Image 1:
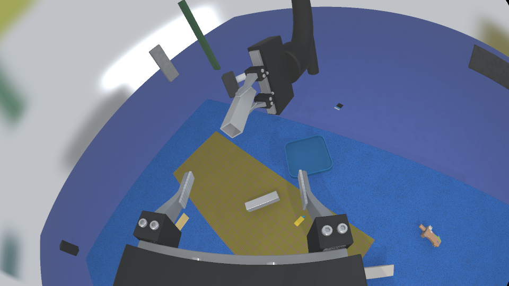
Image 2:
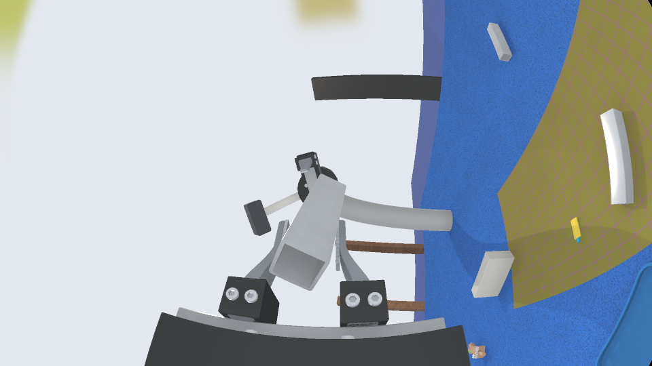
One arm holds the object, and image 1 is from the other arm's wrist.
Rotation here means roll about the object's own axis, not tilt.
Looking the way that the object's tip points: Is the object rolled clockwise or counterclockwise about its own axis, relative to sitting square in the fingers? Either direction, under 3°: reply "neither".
clockwise
